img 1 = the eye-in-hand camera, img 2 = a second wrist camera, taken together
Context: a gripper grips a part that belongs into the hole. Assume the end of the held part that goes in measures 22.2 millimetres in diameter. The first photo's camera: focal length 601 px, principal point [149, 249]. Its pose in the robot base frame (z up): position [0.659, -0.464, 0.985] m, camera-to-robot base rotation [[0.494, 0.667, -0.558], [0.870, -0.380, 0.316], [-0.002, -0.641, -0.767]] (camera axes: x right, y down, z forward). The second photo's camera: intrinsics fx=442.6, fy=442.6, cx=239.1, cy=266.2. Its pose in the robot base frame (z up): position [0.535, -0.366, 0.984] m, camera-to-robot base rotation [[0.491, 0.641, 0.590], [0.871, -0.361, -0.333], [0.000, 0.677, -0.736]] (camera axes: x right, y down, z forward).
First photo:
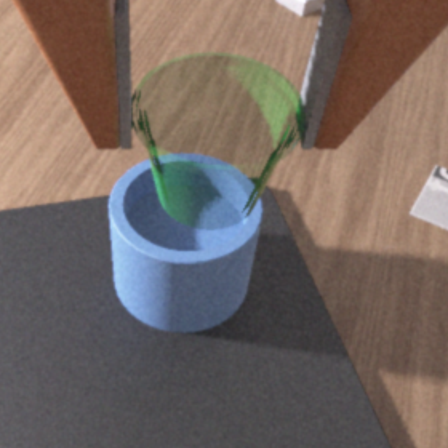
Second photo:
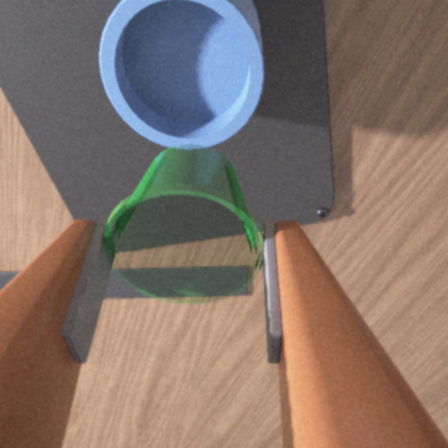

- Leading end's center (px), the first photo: [207, 191]
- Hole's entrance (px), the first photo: [185, 203]
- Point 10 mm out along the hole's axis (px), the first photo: [187, 176]
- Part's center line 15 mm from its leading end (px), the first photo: [213, 142]
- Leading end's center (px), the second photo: [193, 183]
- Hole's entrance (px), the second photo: [182, 75]
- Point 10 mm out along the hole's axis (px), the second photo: [178, 90]
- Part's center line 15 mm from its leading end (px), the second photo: [188, 224]
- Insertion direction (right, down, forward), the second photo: [0.00, -0.68, 0.74]
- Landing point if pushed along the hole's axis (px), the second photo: [199, 141]
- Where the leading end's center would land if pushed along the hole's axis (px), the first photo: [201, 254]
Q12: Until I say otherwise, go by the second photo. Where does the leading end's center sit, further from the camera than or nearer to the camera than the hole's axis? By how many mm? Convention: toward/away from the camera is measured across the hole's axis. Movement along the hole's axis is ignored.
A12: 17 mm further
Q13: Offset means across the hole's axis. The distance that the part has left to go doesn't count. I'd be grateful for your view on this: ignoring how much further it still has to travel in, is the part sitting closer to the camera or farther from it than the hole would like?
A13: farther
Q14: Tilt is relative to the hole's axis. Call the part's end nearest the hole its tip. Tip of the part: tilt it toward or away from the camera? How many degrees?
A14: Away, 4°
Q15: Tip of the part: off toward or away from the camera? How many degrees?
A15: Toward, 4°
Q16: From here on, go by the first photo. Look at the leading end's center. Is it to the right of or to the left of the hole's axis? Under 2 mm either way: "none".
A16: Right
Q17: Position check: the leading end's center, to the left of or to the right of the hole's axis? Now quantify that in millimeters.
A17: 5 mm right
